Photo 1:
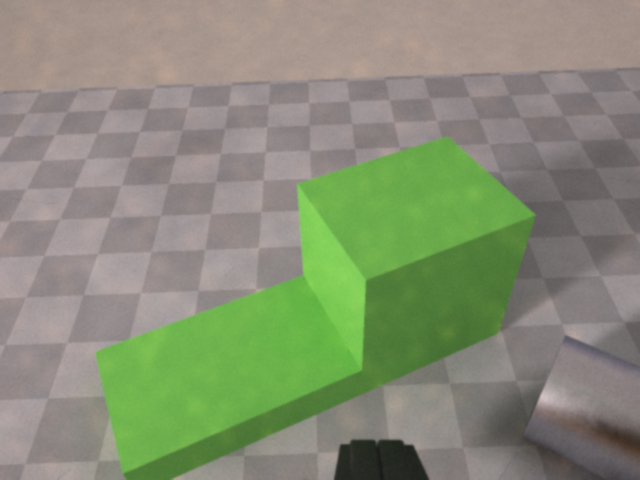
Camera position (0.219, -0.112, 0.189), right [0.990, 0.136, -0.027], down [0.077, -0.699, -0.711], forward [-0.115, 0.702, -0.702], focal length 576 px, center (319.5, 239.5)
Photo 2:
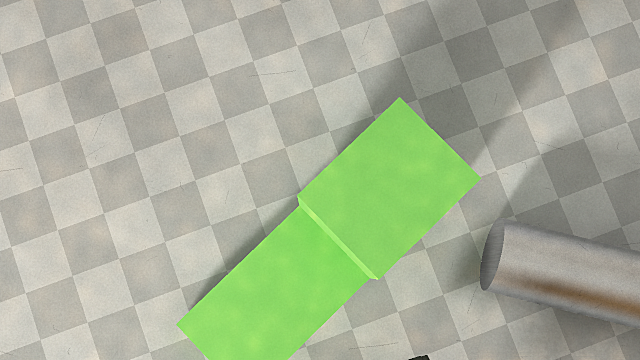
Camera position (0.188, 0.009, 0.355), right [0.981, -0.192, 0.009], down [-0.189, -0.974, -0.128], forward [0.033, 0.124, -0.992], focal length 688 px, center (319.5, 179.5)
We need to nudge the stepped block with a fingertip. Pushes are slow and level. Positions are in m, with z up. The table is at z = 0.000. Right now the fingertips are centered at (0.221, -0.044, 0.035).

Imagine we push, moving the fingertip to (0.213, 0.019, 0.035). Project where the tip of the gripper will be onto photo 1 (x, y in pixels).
(364, 290)

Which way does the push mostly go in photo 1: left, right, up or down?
up

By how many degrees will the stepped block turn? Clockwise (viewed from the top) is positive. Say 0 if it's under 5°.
0

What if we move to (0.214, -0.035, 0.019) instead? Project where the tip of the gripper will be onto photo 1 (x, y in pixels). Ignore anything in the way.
(352, 461)

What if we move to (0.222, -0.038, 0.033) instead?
(379, 453)
